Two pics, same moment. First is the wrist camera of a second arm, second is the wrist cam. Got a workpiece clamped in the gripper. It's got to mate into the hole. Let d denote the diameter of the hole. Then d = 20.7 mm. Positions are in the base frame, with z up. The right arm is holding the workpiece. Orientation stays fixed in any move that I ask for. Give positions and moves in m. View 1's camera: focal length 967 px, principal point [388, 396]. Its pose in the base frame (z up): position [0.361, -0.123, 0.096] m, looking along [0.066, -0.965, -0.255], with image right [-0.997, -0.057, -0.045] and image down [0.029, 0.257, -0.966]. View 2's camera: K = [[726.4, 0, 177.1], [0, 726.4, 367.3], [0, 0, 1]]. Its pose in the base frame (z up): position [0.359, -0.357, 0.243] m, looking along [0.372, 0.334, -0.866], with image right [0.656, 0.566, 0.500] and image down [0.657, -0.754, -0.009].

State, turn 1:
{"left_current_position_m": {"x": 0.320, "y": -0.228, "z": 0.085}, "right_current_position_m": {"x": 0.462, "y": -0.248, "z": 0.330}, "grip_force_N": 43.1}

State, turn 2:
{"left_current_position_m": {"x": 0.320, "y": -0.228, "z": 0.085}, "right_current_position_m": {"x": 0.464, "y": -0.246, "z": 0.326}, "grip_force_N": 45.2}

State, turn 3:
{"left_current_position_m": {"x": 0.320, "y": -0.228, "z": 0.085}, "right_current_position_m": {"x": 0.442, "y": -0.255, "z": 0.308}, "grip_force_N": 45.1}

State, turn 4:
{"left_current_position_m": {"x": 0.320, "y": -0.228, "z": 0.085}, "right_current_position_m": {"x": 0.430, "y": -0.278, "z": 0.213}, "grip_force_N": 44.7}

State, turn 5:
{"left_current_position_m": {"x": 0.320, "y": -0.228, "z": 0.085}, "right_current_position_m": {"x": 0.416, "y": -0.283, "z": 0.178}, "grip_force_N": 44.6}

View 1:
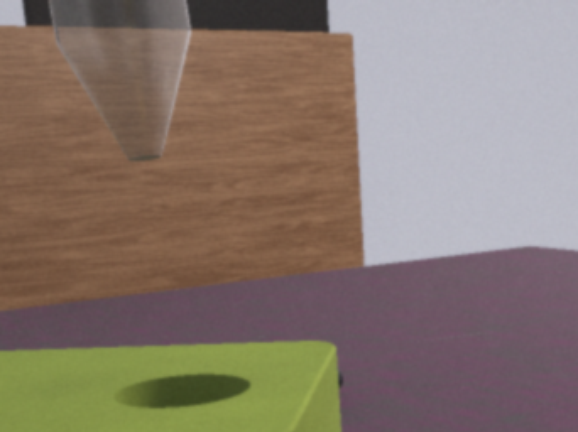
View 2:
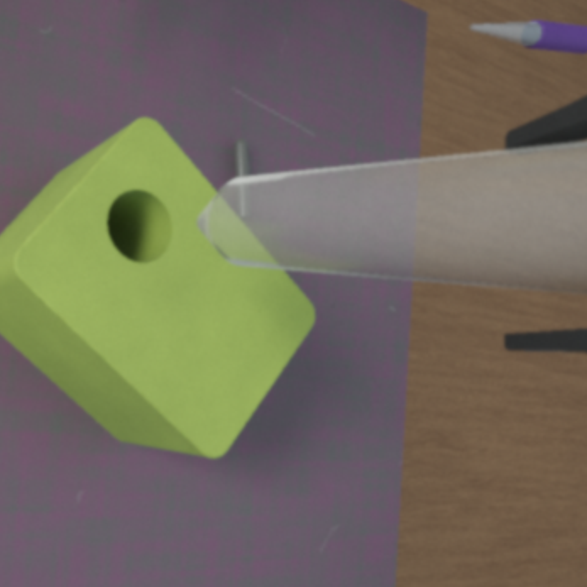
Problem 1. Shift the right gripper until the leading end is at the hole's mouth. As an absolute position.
{"x": 0.413, "y": -0.279, "z": 0.143}
